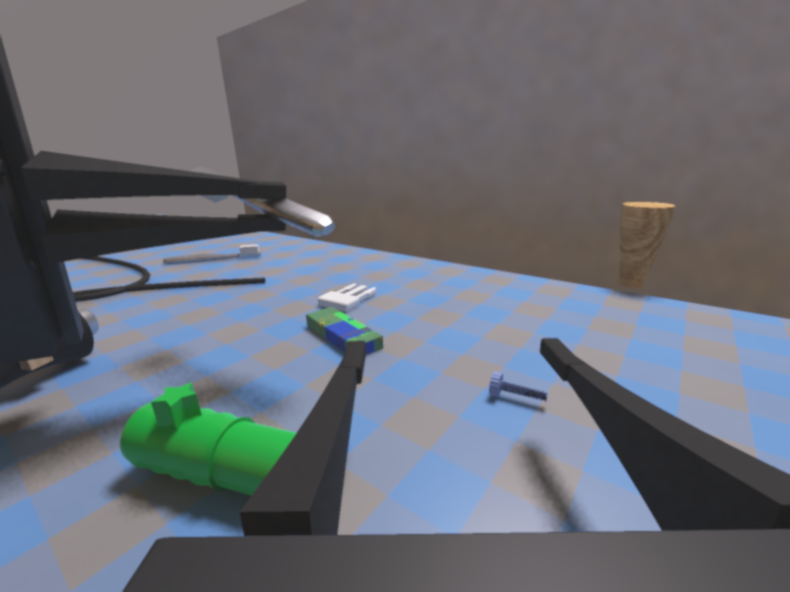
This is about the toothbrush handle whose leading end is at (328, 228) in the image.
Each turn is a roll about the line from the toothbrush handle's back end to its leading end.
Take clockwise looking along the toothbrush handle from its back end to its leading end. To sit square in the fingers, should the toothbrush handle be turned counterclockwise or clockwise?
Counterclockwise
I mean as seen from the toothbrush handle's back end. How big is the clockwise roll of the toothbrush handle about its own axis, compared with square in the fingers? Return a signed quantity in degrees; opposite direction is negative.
15
